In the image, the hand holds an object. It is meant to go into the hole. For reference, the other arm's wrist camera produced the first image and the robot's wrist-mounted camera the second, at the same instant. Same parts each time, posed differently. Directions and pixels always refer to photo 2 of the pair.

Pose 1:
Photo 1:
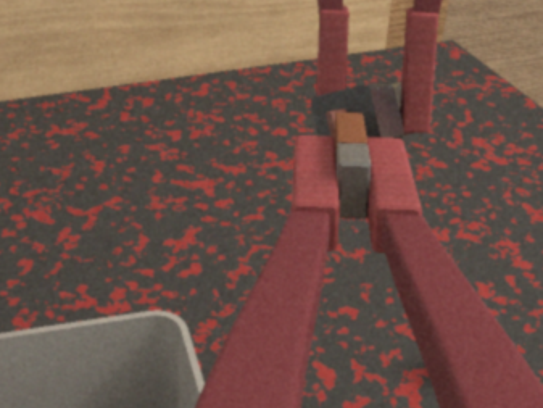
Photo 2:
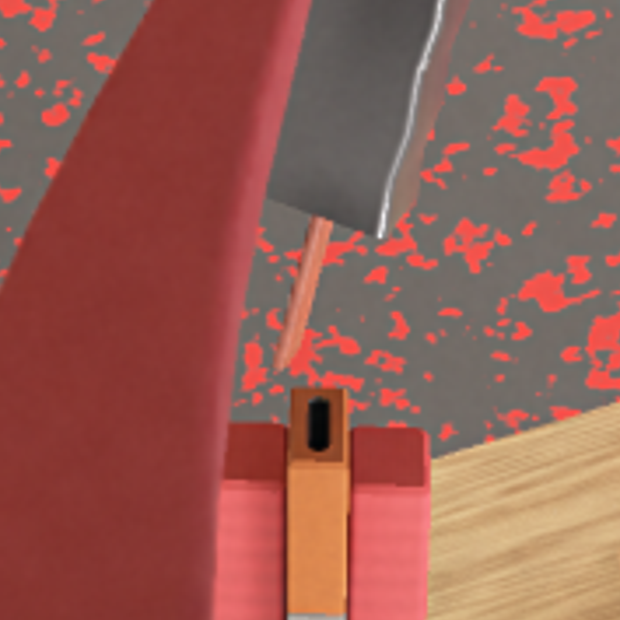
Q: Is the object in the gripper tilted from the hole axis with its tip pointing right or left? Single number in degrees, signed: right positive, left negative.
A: -14

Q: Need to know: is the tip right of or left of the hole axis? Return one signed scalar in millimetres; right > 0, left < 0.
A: -2.7

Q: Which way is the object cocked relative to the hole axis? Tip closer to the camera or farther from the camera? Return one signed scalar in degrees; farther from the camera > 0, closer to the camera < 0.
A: -16

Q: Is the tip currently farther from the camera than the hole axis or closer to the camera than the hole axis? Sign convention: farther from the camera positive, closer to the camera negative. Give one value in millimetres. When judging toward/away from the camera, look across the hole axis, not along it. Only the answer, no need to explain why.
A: 0.3

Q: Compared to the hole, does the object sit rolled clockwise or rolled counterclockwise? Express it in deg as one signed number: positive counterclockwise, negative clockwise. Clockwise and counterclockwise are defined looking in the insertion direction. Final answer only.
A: -17

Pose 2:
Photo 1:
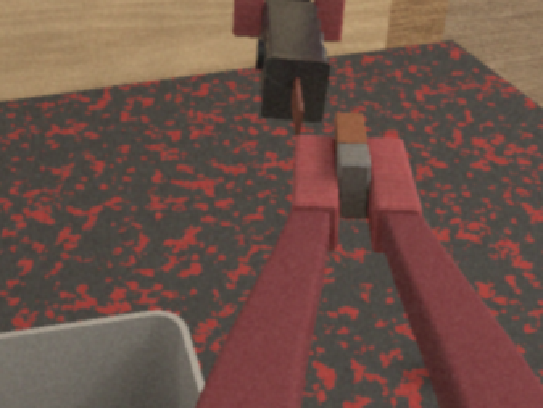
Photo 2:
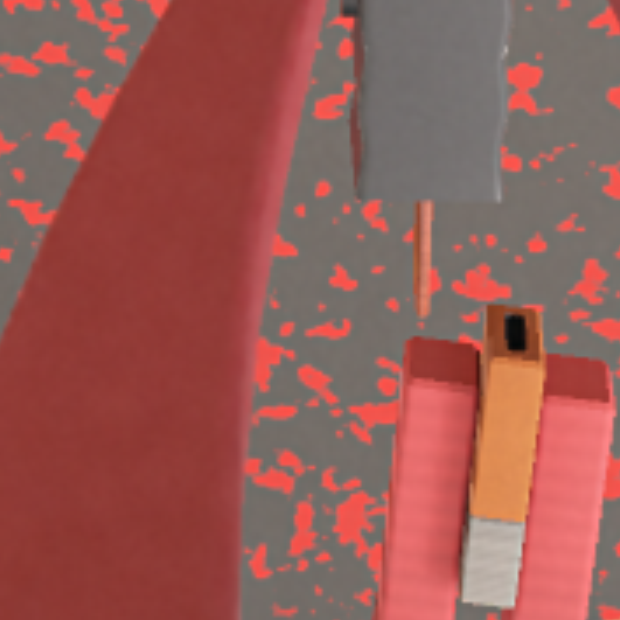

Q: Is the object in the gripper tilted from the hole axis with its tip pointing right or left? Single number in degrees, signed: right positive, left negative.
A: 3

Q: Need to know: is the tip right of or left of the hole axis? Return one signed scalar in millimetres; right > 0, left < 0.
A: -8.4

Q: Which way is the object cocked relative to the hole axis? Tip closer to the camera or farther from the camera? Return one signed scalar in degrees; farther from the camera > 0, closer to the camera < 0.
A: 7

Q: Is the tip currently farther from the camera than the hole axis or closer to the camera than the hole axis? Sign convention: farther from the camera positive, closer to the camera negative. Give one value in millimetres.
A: -2.0

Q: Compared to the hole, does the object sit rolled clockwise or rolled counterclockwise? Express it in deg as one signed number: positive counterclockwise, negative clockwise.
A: 6
